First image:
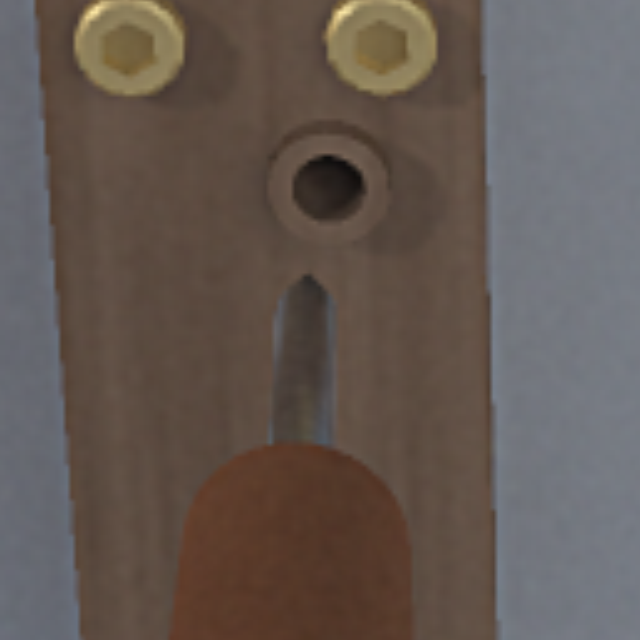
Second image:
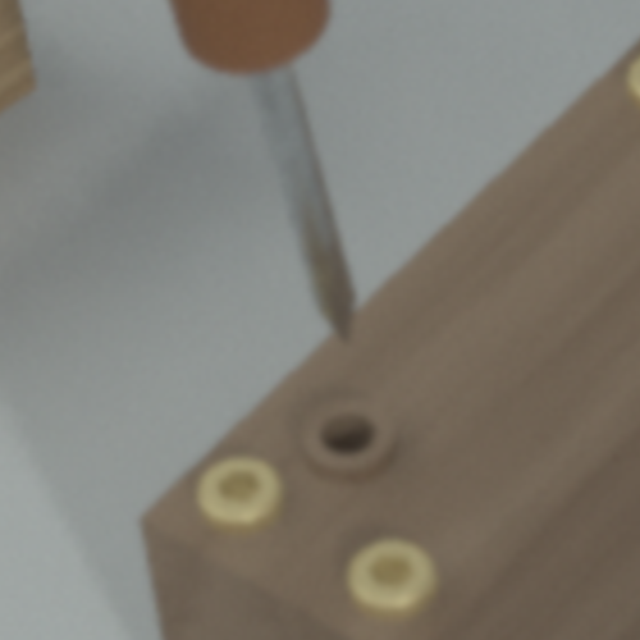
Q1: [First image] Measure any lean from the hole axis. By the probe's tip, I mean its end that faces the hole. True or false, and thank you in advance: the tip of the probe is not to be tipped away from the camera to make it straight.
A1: True

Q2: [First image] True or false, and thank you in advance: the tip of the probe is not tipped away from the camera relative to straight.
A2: False

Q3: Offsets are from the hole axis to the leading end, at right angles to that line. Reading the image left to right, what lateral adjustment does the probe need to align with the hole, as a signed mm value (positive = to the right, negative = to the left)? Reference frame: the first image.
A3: +0.6 mm
